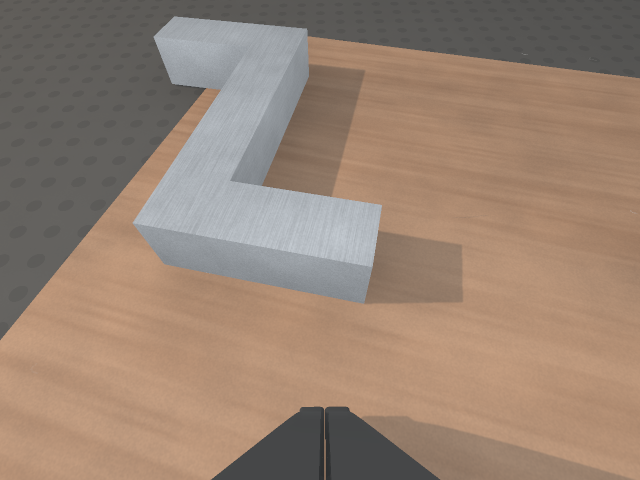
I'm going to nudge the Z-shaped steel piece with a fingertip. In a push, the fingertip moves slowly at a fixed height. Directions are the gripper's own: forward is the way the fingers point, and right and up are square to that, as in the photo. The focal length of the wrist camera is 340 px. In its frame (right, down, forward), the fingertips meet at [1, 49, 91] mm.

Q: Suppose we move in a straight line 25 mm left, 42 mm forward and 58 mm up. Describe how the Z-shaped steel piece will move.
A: It slides along with almost no turn.
